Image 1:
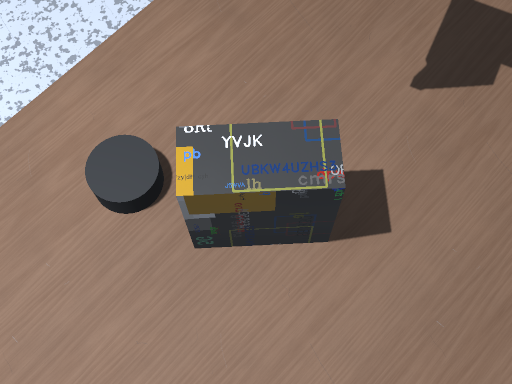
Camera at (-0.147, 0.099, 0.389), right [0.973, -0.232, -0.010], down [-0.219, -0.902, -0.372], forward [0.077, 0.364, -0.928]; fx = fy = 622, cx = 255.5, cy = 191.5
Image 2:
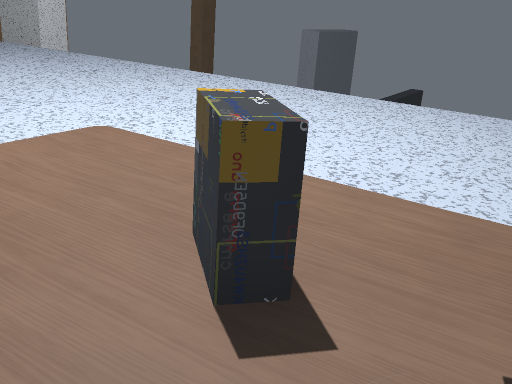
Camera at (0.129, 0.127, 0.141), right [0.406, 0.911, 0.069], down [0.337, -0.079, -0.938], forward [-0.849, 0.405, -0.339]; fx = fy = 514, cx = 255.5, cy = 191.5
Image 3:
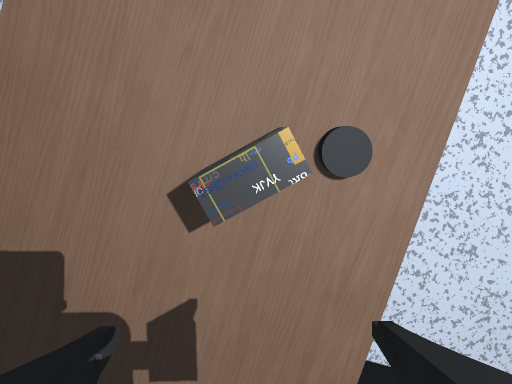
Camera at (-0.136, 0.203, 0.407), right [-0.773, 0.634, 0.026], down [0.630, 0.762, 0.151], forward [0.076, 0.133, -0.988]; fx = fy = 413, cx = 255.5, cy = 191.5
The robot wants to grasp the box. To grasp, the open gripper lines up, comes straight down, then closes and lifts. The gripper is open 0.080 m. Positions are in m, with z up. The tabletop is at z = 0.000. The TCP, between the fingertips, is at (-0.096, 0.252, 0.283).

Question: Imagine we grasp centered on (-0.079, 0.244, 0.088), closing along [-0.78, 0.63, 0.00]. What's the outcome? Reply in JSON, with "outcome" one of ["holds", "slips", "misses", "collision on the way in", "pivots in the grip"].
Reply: {"outcome": "slips"}
